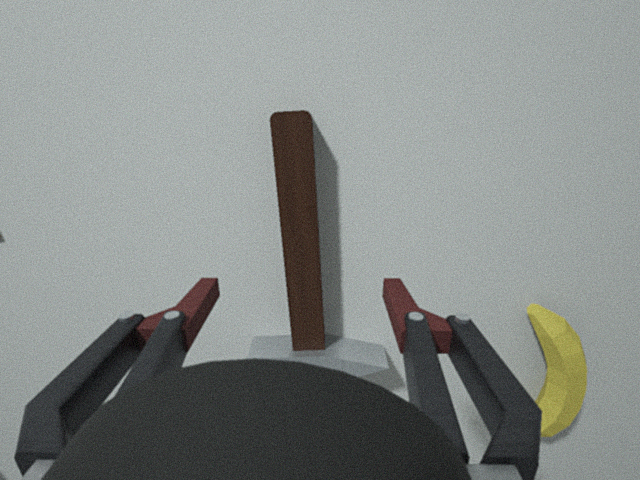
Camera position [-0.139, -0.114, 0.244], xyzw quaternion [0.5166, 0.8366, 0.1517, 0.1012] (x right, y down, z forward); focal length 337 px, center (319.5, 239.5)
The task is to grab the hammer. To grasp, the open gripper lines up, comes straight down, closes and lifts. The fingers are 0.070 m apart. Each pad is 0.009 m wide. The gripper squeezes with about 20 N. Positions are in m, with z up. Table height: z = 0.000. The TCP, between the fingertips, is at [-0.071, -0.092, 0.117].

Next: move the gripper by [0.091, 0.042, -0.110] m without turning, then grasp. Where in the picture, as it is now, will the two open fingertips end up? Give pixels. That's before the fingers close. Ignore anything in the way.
[266, 328] and [350, 329]

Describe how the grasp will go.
It's held firmly, and lifts cleanly.
